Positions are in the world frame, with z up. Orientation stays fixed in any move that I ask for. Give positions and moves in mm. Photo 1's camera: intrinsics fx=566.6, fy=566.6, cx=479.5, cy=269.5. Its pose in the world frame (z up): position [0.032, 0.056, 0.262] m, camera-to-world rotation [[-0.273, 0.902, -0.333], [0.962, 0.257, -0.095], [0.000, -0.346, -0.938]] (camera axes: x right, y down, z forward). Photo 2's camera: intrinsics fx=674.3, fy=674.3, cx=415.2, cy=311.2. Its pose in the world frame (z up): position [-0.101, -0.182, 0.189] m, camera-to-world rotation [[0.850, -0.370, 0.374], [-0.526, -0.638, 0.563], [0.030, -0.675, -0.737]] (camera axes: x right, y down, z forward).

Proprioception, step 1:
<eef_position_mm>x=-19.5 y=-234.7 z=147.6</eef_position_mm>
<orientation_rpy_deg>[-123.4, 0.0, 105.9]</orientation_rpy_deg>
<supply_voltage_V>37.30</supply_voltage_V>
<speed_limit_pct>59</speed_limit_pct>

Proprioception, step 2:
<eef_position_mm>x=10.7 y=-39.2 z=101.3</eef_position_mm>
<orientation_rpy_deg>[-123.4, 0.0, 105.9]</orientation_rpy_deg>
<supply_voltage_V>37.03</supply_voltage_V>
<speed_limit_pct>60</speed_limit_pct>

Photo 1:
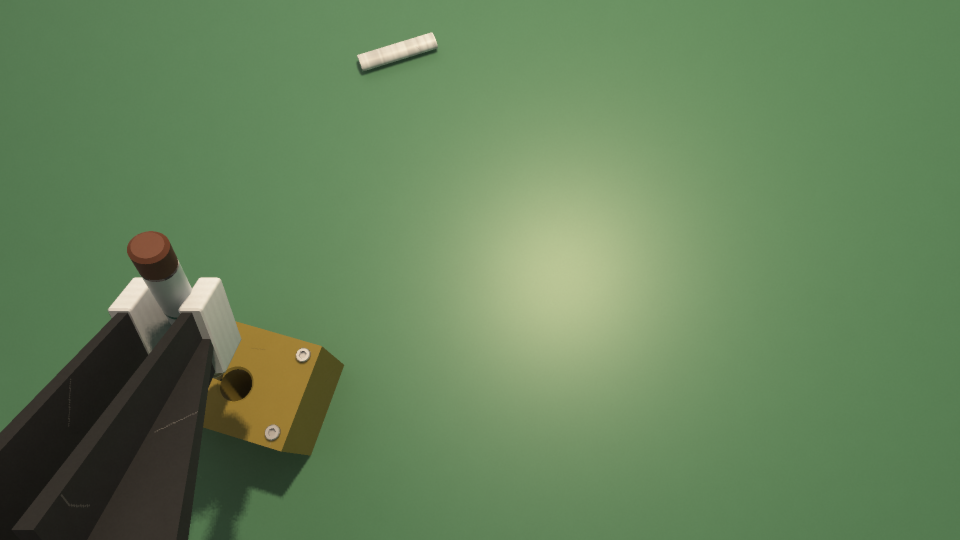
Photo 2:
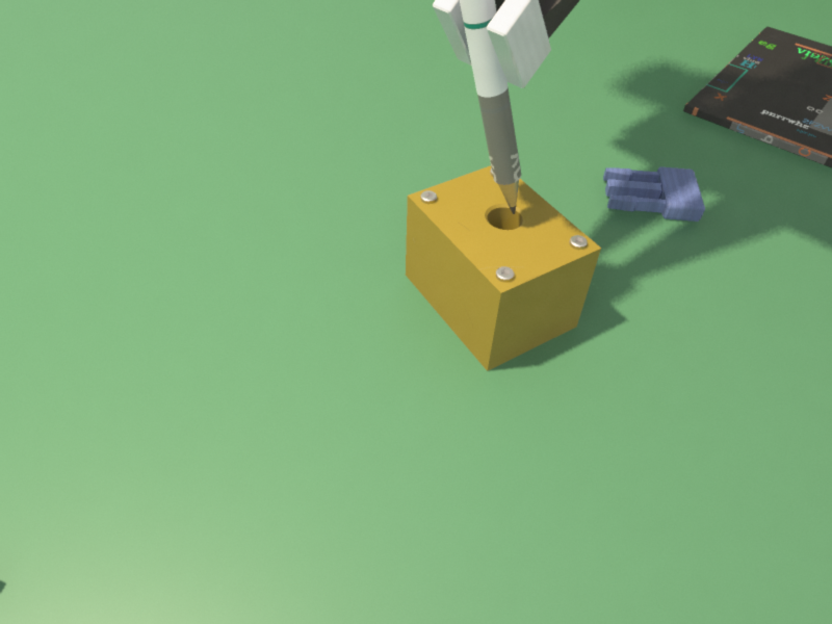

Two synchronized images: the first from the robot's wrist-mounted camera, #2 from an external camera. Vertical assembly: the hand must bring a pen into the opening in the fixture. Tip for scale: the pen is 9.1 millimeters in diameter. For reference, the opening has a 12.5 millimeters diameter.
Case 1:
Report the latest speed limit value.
60%

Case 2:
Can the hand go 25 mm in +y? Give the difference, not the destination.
x=0.0 y=25.0 z=0.0

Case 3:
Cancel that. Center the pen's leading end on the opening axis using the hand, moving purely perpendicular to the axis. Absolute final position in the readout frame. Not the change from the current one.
x=10.8 y=-35.1 z=101.3
